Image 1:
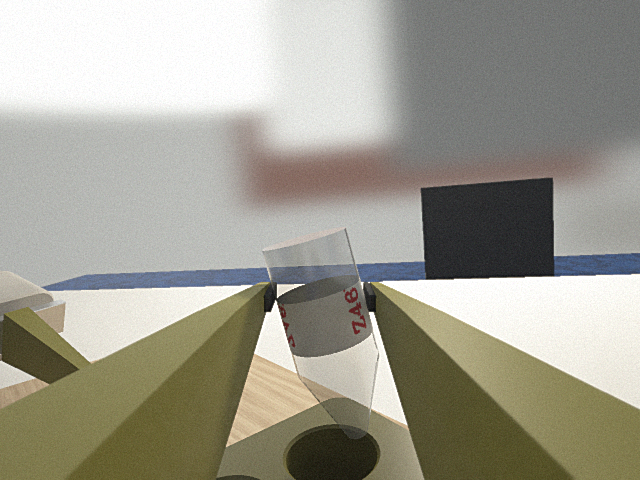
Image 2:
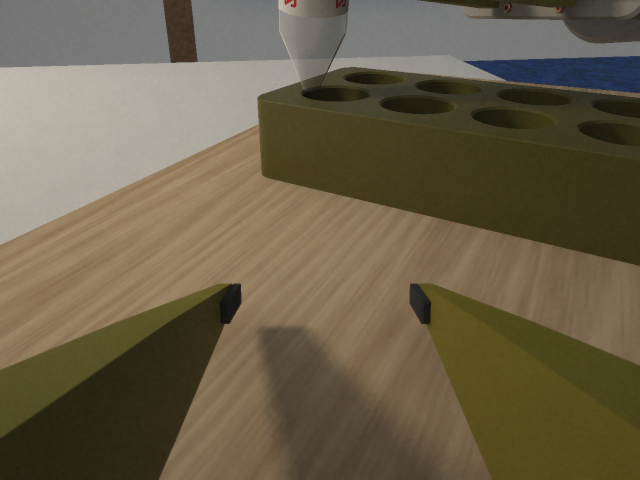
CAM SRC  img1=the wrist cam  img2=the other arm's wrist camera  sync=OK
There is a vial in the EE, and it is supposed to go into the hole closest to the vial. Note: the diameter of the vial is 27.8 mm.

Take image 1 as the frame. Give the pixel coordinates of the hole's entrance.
(331, 452)

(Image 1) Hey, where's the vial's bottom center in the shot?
(357, 432)

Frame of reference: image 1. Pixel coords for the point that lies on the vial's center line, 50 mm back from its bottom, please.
(318, 290)

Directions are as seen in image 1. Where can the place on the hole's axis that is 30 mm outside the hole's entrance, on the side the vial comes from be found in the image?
(323, 361)

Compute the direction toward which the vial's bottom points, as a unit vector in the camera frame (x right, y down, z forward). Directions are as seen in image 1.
[0.26, 0.96, 0.09]

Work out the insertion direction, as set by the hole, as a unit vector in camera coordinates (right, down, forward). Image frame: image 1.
[0.08, 0.99, 0.12]

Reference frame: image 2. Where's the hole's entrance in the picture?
(336, 92)

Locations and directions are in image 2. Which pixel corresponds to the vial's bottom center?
(311, 88)

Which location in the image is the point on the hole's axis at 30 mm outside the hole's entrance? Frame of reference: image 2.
(337, 18)

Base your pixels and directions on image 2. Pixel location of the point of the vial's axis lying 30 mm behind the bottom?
(313, 17)

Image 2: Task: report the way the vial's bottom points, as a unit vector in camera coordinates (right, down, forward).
[-0.05, 0.79, 0.61]

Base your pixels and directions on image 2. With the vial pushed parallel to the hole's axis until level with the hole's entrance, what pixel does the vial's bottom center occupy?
(311, 90)

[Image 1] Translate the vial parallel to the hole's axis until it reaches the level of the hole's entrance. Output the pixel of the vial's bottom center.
(357, 434)

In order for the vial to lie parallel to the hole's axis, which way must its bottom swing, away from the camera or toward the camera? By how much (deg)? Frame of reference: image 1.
Away, 1°

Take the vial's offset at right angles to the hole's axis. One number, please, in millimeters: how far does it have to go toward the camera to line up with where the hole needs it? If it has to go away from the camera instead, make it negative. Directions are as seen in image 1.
+8.2 mm

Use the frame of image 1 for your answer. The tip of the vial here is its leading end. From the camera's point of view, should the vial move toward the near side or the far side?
Toward the near side.

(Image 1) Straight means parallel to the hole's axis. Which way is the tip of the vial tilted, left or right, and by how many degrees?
Right, 10 degrees

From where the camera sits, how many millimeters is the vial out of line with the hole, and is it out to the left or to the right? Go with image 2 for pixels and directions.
11.0 mm, to the left
